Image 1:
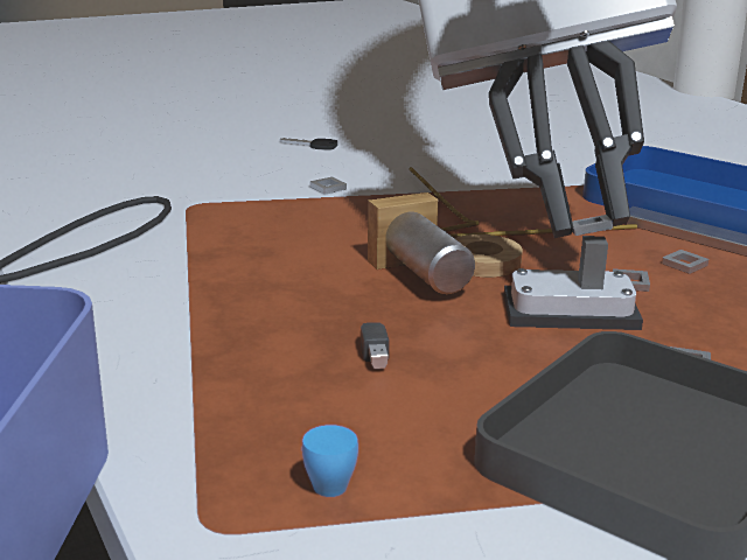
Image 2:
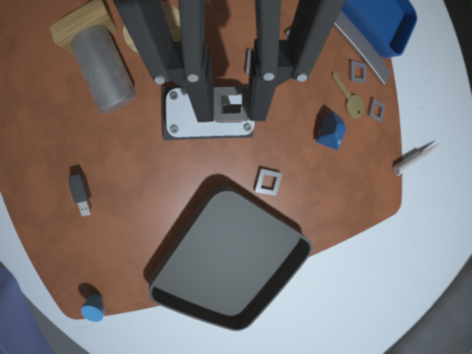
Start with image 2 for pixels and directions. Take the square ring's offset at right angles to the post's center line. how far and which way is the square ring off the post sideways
1.8 mm left
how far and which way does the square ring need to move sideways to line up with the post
1.8 mm right
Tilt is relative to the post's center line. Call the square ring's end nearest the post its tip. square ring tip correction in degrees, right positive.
-13
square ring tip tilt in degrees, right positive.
13
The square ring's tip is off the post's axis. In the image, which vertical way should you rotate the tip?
Up
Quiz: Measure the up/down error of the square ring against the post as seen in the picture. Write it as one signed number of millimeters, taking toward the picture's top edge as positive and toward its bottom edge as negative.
+4.8 mm
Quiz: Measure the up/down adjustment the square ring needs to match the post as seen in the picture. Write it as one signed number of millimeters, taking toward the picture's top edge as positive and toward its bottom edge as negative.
-4.8 mm
